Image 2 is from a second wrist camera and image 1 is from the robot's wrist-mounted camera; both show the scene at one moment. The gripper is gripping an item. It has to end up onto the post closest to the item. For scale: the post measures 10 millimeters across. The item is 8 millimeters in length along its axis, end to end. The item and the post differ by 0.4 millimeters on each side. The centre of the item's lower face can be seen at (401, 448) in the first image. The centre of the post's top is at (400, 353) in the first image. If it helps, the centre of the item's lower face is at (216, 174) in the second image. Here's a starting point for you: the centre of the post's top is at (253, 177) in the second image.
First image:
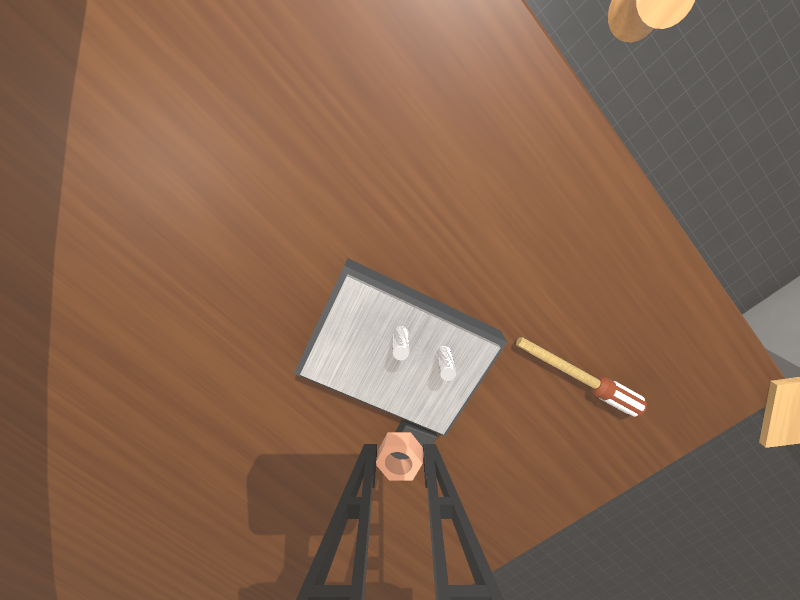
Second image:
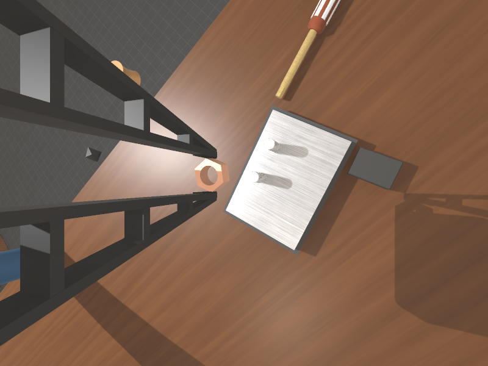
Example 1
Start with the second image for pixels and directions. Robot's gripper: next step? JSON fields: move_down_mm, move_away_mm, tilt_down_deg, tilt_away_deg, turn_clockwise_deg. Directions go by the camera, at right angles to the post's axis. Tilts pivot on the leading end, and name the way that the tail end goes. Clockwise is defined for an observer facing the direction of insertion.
{"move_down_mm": 0.1, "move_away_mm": 1.6, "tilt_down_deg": -7, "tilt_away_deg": -1, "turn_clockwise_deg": 0}
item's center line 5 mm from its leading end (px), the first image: (399, 457)
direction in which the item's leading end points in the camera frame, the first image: [0.12, -0.33, 0.94]
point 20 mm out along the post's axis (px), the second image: (245, 176)
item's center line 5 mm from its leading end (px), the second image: (211, 174)
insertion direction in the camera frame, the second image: [0.33, 0.00, 0.94]
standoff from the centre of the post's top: 77 mm
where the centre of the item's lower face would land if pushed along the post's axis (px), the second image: (255, 177)
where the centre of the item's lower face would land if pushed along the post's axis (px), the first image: (400, 355)
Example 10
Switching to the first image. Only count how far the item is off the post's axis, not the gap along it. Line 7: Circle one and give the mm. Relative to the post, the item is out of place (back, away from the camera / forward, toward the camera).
Back, away from the camera, 2 mm
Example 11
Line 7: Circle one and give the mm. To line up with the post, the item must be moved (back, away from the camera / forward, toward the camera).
Forward, toward the camera, 2 mm
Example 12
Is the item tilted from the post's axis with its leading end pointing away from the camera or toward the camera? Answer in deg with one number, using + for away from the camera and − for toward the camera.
1.7
